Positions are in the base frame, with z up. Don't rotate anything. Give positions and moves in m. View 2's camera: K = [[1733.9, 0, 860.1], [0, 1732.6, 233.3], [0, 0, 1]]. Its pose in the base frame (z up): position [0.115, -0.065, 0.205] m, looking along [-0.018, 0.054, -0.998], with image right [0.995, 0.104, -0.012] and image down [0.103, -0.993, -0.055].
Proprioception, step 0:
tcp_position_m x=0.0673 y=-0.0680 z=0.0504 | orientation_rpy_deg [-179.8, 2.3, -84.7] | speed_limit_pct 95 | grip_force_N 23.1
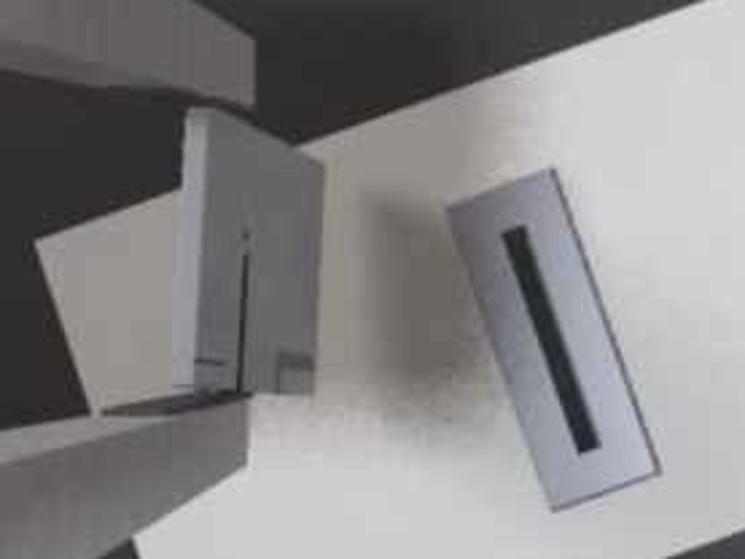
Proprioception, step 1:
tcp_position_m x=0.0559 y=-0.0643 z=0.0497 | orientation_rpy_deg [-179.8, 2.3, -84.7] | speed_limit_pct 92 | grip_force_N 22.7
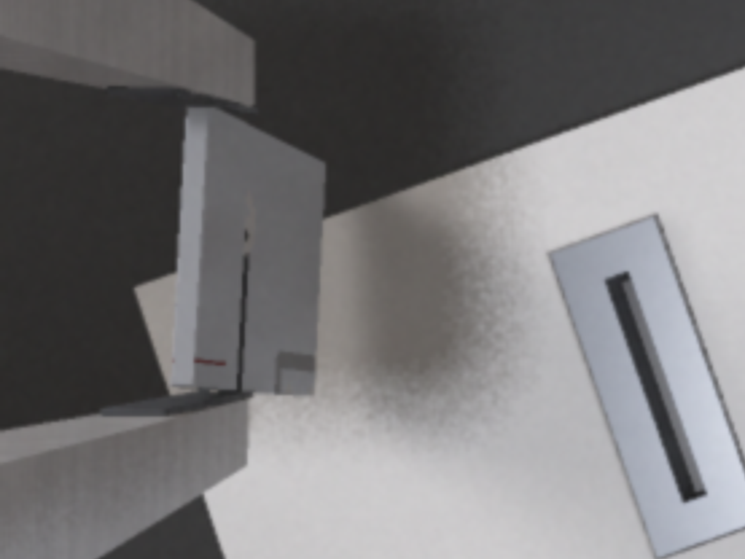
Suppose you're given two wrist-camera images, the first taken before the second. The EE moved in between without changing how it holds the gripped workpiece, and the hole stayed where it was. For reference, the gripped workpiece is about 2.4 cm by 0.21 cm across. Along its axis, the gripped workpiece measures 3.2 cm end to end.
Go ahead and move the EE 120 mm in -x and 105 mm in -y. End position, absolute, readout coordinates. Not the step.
x=-0.0641 y=-0.1693 z=0.0497
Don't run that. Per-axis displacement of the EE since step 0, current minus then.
x=-0.0114 y=0.0037 z=-0.0007
